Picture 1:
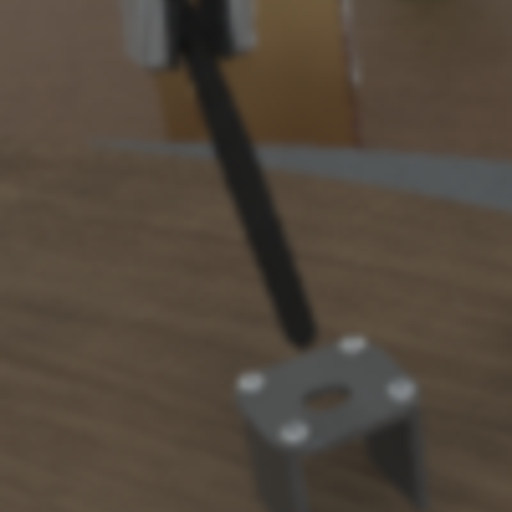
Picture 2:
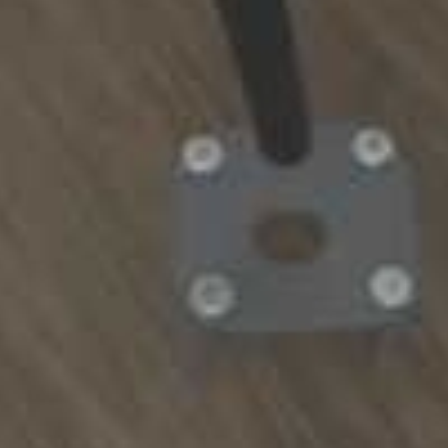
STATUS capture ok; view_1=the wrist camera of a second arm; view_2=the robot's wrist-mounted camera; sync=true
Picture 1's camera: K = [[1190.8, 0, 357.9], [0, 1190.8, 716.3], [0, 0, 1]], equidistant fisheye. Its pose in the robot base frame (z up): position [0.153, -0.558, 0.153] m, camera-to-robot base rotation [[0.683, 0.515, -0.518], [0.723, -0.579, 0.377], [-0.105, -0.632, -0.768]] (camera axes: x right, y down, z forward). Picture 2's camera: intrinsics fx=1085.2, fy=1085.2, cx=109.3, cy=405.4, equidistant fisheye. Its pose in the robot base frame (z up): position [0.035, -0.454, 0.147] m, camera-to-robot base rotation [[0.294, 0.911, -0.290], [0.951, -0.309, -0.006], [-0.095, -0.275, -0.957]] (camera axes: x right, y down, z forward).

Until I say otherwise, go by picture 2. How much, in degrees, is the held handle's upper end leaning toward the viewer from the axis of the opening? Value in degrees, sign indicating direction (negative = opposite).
2

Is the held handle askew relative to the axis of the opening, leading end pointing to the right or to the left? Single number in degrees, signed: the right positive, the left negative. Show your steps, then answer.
Leading end at (289, 156)
30 mm back along its center line: (262, 44)
If it were straight, that would be at (302, 39)
The difference has a component of 38.8 px to the left
At about 8.13 px/mm, that's 38.8 / 8.13 = 4.8 mm
Its upper end leans asin(4.8 / 30) = 9° that way, so its leading end points to the right
Answer: 9

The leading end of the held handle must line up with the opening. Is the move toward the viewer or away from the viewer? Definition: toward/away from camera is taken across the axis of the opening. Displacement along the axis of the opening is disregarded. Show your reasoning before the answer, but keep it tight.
Picture 2: leading end at (289, 156), opening at (288, 236)
Picture 1: leading end at (305, 344), opening at (326, 397)
Let g be the gap along the axis, d the offset away from picture 2's camera, and s the offset to the right in picture 2
s ≈ -1.4 mm
In picture 2 it looks 11.8 mm out along the axis: 0.42 g + 0.91 d + 0.01 s = 11.8
In picture 1 it looks 12.9 mm out along the axis: 0.82 g + 0.56 d + 0.1 s = 12.9
Solving: g = 10.3 mm, d = 8.2 mm
Answer: Toward
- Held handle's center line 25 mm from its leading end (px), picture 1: (274, 257)
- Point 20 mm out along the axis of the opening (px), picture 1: (315, 324)
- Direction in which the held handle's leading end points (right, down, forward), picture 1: [0.24, 0.55, 0.80]
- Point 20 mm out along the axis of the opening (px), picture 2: (297, 175)
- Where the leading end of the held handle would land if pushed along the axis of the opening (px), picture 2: (285, 188)
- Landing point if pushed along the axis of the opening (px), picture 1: (311, 380)
